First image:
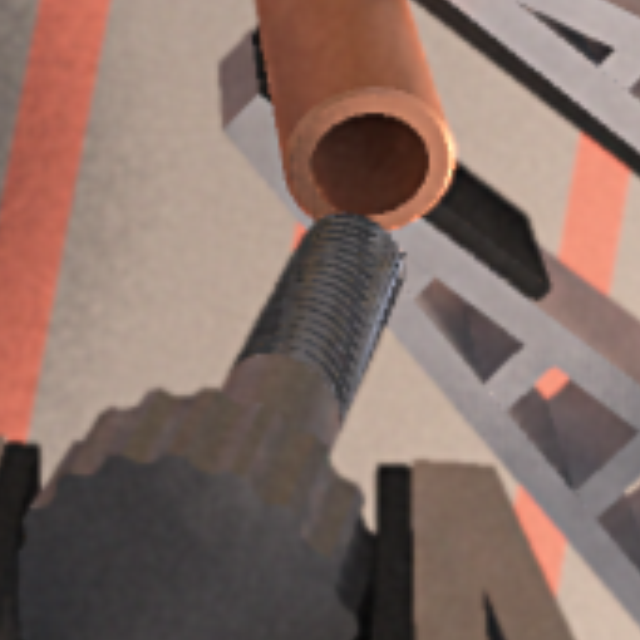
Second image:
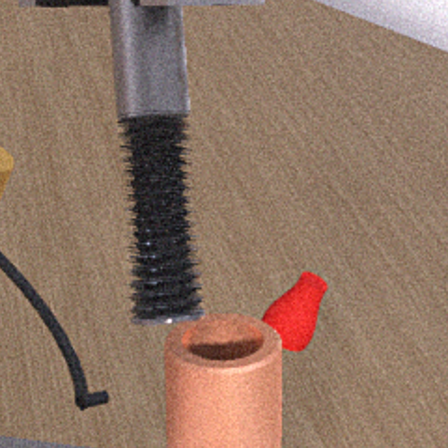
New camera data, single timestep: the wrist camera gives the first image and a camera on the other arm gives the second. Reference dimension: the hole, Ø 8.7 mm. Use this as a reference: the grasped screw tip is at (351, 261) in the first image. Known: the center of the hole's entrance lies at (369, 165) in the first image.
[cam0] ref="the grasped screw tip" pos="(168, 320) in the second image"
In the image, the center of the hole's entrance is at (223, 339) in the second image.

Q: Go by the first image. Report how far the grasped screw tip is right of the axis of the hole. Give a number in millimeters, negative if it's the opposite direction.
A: -2.8
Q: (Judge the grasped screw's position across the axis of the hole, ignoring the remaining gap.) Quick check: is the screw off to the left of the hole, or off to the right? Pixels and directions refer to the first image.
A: It's off to the left.
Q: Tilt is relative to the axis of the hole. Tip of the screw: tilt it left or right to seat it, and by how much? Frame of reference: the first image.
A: Left by 17°
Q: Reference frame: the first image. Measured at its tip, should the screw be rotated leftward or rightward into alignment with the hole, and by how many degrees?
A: Leftward, 17°
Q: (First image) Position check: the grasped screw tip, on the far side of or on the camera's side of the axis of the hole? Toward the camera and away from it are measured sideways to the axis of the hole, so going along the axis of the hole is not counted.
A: far side
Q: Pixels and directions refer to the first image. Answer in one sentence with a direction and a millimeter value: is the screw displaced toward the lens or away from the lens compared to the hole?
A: It is displaced 5.3 mm away from the lens.
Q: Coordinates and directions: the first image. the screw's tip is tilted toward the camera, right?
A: no
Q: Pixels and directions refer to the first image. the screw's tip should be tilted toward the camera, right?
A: yes
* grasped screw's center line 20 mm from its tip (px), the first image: (283, 402)
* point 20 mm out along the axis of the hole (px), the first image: (412, 342)
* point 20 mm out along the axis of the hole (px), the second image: (221, 160)
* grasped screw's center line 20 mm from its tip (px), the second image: (154, 126)
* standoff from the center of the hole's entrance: 3.4 mm
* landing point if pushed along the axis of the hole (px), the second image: (168, 349)
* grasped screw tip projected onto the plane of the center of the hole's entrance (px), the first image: (345, 233)
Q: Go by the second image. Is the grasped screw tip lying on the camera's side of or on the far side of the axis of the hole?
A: camera's side
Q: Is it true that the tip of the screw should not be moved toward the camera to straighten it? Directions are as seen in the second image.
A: Yes
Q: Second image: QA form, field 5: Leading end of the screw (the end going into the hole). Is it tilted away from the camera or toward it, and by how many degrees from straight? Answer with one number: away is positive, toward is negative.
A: -21°
